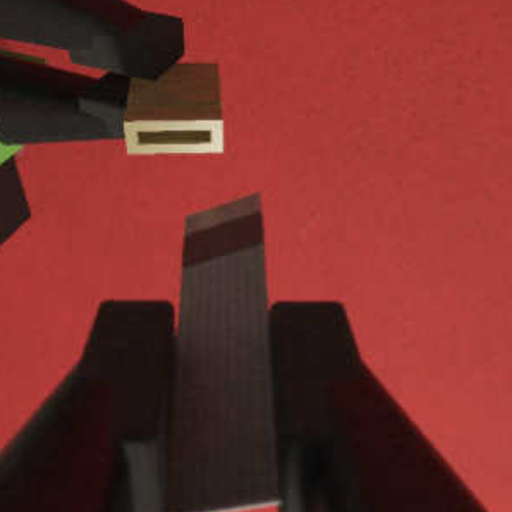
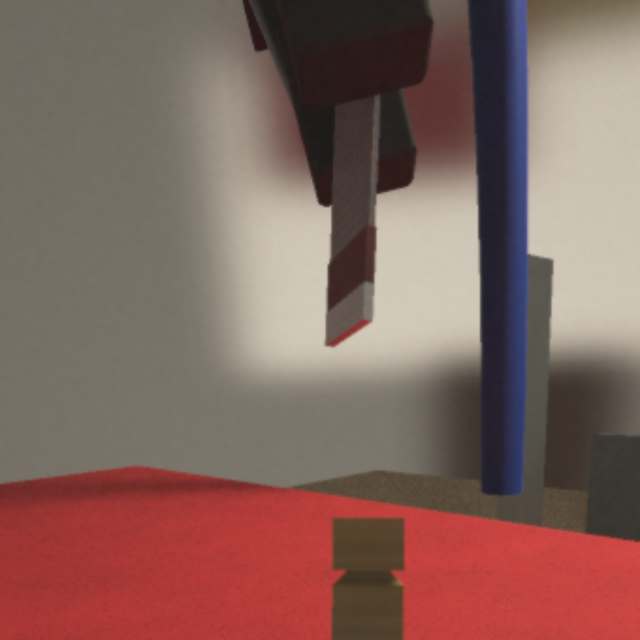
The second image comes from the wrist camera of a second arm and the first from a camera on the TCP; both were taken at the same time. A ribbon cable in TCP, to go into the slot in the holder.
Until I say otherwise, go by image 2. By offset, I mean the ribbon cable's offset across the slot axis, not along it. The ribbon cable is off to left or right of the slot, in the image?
Left

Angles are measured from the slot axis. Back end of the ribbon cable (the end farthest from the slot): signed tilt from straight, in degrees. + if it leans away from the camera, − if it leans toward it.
-3°

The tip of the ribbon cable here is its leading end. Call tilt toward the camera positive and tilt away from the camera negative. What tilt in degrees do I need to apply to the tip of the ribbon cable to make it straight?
+3°

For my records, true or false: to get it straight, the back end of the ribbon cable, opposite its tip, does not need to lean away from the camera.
False

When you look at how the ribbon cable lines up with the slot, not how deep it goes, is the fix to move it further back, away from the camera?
No

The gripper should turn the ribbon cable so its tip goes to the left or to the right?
So the tip goes to the right.

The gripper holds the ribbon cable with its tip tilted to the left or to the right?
The tip is tilted to the left.
